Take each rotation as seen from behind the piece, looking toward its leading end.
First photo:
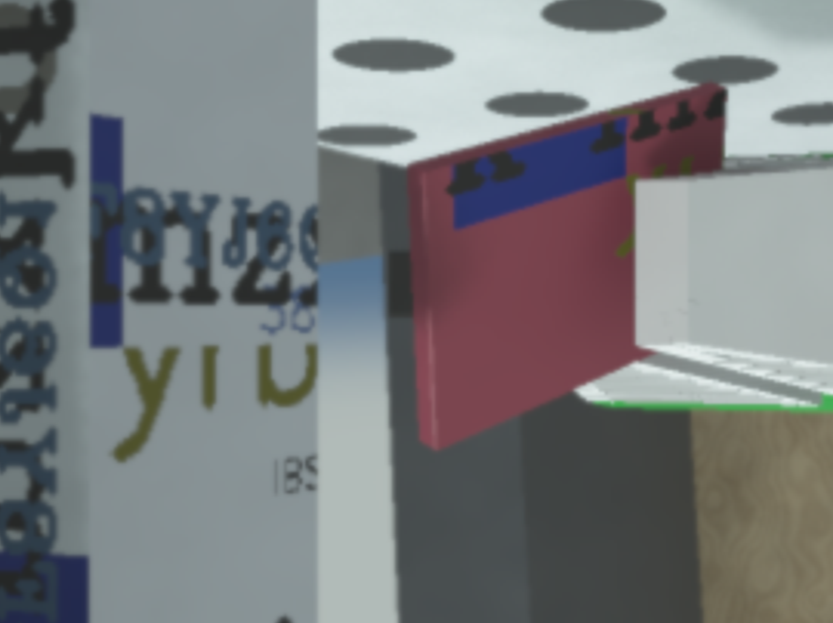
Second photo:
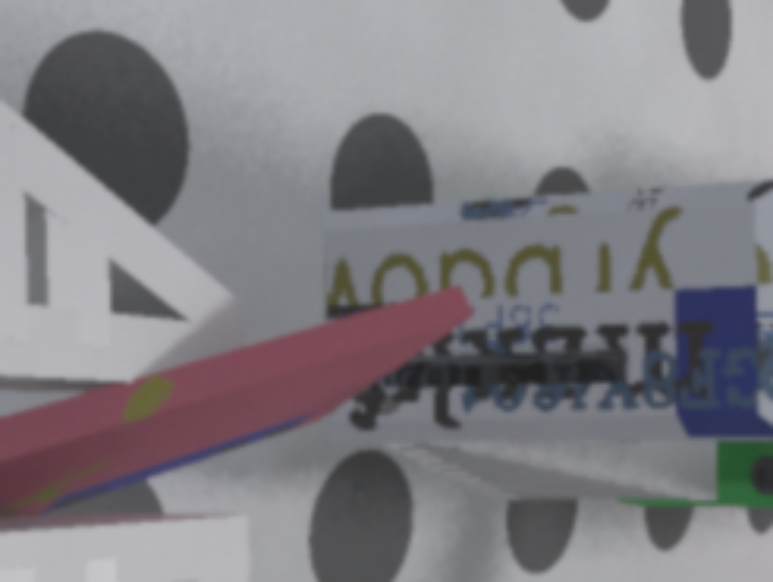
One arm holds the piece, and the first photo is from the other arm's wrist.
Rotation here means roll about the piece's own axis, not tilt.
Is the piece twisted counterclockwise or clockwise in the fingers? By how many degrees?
Counterclockwise, 16°
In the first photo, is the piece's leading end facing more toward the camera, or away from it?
Toward
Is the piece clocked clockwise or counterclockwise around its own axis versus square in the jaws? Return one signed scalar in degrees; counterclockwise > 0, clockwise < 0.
+16
